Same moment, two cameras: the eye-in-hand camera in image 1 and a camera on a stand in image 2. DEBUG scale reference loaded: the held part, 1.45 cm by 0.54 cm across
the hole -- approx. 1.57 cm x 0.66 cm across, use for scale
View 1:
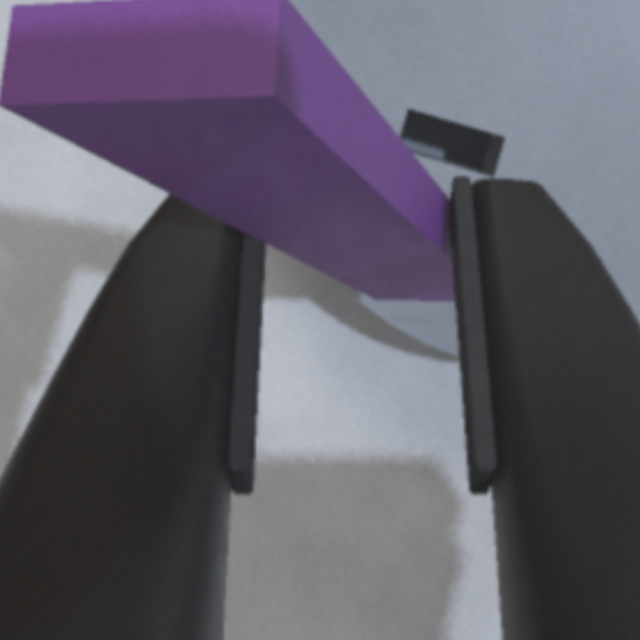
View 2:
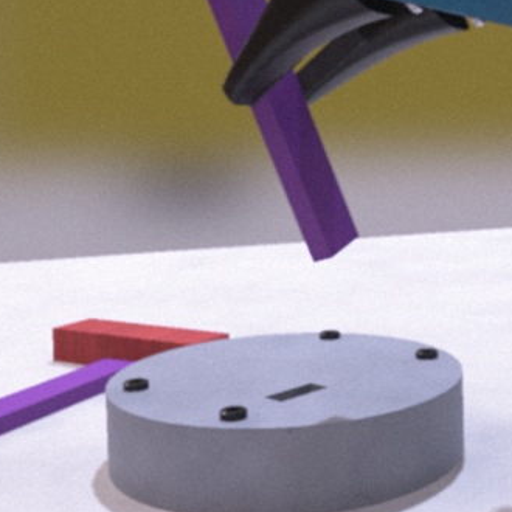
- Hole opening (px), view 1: (450, 142)
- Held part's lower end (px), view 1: (435, 278)
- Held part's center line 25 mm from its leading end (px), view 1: (394, 246)
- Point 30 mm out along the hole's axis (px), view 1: (467, 150)
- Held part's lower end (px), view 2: (336, 249)
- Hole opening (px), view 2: (296, 392)
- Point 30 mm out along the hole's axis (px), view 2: (293, 272)
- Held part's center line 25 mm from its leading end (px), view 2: (298, 152)
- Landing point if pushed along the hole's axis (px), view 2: (340, 403)
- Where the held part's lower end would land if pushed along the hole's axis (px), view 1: (422, 241)
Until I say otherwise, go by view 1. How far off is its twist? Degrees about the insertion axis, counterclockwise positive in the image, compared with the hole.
+16.6
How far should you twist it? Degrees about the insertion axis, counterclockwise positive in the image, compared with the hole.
-16.6
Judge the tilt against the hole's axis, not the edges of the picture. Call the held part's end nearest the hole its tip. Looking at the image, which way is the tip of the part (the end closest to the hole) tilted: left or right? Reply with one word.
right
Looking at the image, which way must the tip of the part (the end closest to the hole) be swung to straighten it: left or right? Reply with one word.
left
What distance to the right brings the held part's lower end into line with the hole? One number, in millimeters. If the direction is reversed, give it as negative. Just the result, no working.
4
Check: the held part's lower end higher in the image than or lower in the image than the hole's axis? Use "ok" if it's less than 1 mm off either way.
Lower
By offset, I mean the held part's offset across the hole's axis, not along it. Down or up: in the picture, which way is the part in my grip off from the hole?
down
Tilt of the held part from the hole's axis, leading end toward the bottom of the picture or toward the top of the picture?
Down
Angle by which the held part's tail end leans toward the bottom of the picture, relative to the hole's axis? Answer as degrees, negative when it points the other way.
-15.6
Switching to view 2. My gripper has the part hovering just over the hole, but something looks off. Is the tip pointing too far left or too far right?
Too far right.
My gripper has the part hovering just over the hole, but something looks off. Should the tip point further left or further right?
Further left.
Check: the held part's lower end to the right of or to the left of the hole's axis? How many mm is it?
11 mm right
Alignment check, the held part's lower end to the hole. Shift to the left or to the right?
Left
